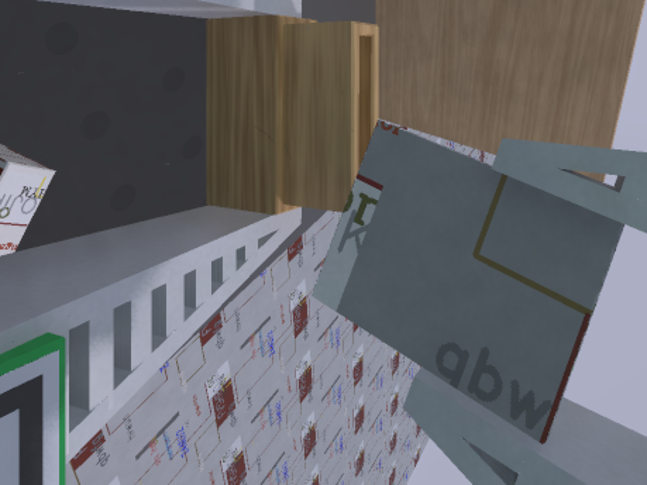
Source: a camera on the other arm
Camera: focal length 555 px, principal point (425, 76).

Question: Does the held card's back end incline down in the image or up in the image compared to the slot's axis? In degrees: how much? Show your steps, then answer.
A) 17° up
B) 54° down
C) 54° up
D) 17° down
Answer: Leading end at (348, 206)
30 mm back along its center line: (567, 321)
If it were straight, that would be at (582, 237)
The difference has a component of 87.3 px down in the image
At about 9.85 px/mm, that's 87.3 / 9.85 = 8.9 mm
Its back end leans asin(8.9 / 30) = 17° that way, so its leading end points up in the image
Answer: D

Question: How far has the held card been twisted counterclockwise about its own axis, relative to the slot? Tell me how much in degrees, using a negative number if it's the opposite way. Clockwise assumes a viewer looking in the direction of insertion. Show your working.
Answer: Across its leading end, its midline runs from (315, 293) to (381, 120)
Matched to the slot, that would run from (326, 289) to (371, 119)
So it's rolled about 12° clockwise
Answer: -12

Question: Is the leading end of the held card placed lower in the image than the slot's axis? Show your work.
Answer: Leading end at (348, 206), slot at (366, 115)
Gap along the axis ≈ 6.5 mm
Pushed straight in, it lands at (308, 201)
Its miss has a component of 89.4 px down in the image
Scale that way ≈ 6.87 px/mm
Offset = 89.4 / 6.87 = 13.0 mm
Answer: yes

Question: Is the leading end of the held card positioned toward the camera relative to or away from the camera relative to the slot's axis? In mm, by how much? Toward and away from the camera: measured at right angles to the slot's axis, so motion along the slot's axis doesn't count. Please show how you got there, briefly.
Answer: Leading end at (348, 206), slot at (366, 115)
Gap along the axis ≈ 6.5 mm
Pushed straight in, it lands at (308, 201)
Its miss has a component of 49.0 px toward the camera
Scale that way ≈ 3.99 px/mm
Offset = 49.0 / 3.99 = 12.3 mm
Answer: toward, 12.3 mm

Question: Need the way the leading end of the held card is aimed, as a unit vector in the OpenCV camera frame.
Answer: [-0.84, -0.30, 0.46]

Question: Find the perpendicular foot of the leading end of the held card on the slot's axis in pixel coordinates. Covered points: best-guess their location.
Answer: (402, 117)
